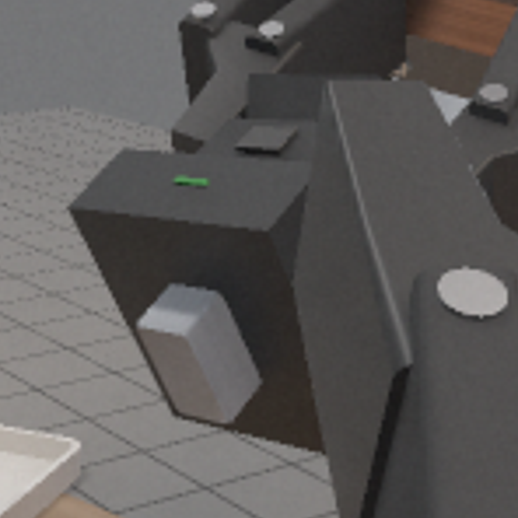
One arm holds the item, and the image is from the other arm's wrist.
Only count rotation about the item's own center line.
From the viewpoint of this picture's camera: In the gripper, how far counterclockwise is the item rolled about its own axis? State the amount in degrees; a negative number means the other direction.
+17
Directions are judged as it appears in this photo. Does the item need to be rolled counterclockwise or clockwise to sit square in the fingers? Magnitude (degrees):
Clockwise, 17 deg
